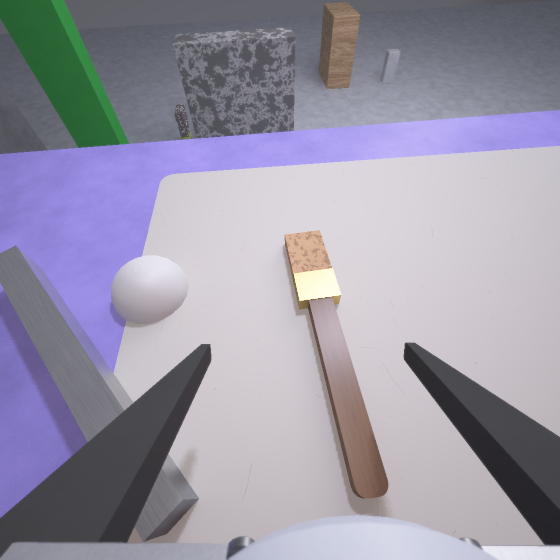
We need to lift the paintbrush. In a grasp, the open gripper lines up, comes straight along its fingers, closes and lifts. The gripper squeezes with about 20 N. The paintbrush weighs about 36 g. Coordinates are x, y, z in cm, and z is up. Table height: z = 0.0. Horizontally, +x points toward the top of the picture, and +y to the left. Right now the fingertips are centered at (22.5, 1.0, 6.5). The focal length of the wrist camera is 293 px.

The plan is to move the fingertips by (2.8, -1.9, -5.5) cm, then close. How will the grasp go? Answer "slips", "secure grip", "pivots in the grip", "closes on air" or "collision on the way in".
secure grip

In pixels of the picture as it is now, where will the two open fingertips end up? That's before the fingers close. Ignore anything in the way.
(260, 343) and (395, 342)

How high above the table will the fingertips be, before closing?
1.0 cm

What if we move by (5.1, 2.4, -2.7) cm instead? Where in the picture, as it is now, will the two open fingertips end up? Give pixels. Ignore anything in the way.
(194, 294) and (334, 293)

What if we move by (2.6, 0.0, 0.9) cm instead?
(214, 296) and (397, 294)

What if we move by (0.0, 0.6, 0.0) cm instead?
(198, 351) and (391, 350)

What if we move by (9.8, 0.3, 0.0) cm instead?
(226, 214) and (363, 212)

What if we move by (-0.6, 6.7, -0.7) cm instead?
(77, 368) and (264, 367)

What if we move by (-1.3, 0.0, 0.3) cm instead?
(205, 375) and (413, 374)

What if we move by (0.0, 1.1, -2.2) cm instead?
(199, 367) and (371, 366)
